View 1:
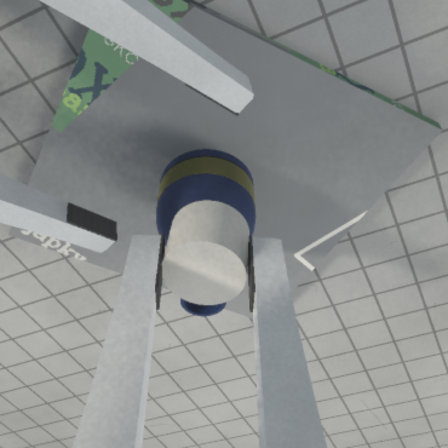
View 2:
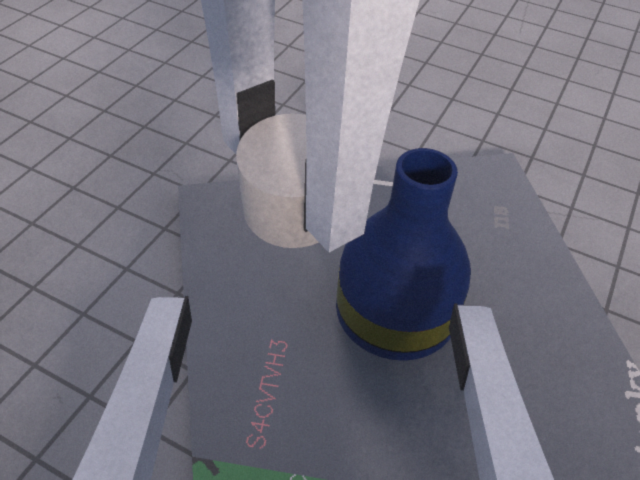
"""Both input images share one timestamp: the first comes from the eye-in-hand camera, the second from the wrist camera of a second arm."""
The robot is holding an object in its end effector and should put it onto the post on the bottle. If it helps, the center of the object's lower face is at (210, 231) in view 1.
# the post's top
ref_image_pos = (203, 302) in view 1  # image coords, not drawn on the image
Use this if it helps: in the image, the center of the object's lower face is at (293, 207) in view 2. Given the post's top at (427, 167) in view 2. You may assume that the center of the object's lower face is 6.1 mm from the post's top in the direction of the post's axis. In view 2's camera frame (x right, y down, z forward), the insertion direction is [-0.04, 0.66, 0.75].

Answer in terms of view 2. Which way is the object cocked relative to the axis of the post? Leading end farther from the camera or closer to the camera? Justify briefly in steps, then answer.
If it were straight, the object would be seen about 44° from end-on
It's seen about 37° from end-on
Its tail end leans 44 - 37 = 7° closer to the camera, so its leading end points farther from the camera
Answer: Farther
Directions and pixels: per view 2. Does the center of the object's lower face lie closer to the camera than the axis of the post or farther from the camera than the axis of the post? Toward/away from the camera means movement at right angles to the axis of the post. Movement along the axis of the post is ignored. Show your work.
View 2: leading end at (293, 207), post at (427, 167)
View 1: leading end at (210, 231), post at (203, 302)
Let g be the gap along the axis, d the offset away from view 2's camera, and s the offset to the right in view 2
s ≈ -25.7 mm
In view 2 it looks -12.1 mm out along the axis: 0.76 g + 0.65 d + 0.08 s = -12.1
In view 1 it looks 1.2 mm across the axis (right is positive): 0.73 d - 0.69 s = 1.2
Solving: g = 6.2 mm, d = -22.6 mm
Answer: Closer
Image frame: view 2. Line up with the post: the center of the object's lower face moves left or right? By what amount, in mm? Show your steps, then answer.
Leading end at (293, 207), post at (427, 167)
Gap along the axis ≈ 6.1 mm
Pushed straight on, it lands at (293, 229)
Its miss has a component of 124.7 px left
Scale that way ≈ 4.85 px/mm
Offset = 124.7 / 4.85 = 25.7 mm
Answer: 25.7 mm right
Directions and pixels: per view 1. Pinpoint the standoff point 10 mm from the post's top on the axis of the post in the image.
(202, 331)
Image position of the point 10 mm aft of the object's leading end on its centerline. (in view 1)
(205, 259)
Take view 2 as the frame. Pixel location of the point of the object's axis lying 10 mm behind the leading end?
(292, 172)
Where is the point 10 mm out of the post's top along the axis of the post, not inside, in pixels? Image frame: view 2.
(435, 130)
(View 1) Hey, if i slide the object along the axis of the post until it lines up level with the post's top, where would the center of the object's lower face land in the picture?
(210, 214)
